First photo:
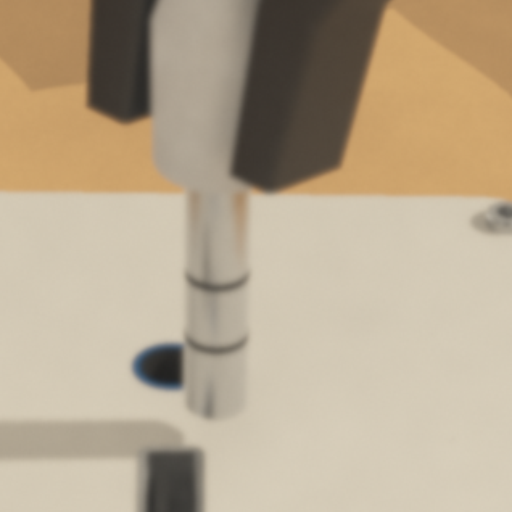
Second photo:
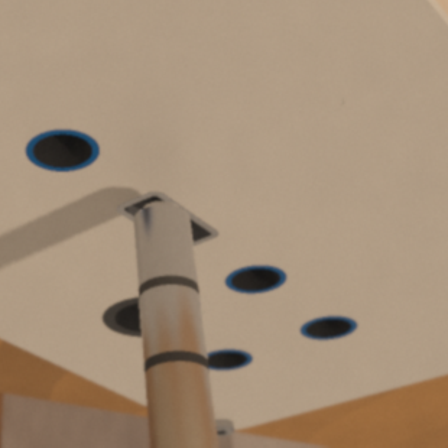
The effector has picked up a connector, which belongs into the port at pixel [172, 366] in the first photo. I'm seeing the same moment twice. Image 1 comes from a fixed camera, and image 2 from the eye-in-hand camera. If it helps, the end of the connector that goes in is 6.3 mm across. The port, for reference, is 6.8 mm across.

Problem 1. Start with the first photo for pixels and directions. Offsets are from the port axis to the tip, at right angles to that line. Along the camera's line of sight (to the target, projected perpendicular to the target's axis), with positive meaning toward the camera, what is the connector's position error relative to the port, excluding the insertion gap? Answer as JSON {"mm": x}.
{"mm": 12.0}

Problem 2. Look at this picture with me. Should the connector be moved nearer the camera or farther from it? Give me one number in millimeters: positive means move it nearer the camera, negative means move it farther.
-12.0 mm

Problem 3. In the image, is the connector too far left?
No

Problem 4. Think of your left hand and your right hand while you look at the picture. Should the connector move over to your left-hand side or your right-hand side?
It should move over to the left-hand side.

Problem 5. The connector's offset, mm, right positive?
4.4 mm
